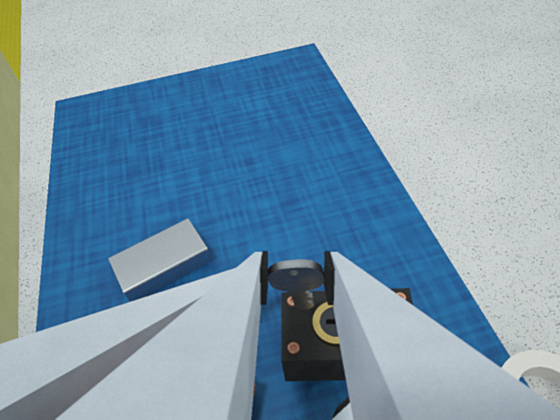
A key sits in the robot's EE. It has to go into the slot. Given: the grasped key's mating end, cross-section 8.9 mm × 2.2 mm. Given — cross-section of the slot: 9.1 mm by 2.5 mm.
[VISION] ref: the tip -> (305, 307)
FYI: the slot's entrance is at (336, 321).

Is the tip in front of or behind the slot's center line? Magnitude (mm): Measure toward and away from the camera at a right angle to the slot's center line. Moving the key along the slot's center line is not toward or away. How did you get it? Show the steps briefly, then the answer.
Tip at (305, 307), slot at (336, 321)
Gap along the axis ≈ 6.3 mm
Pushed straight in, it lands at (306, 313)
Its miss has a component of 7.8 px away from the viewer
Scale that way ≈ 2.01 px/mm
Offset = 7.8 / 2.01 = 3.9 mm
Answer: behind, 3.9 mm
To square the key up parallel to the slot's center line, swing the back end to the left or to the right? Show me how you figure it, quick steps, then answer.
Tip at (305, 307)
30 mm back along its center line: (296, 278)
If it were straight, that would be at (303, 271)
The difference has a component of 6.6 px to the left
At about 2.51 px/mm, that's 6.6 / 2.51 = 2.6 mm
Its back end leans asin(2.6 / 30) = 5° that way, so its tip points to the right
Answer: right
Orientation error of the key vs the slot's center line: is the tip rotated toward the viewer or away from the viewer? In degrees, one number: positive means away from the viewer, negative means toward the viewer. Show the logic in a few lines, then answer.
If it were straight, the key would be seen about 28° from end-on
It's seen about 23° from end-on
Its back end leans 28 - 23 = 5° toward the viewer, so its tip points away from the viewer
Answer: 5
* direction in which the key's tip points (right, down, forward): [0.18, 0.55, 0.82]
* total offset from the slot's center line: 14.0 mm
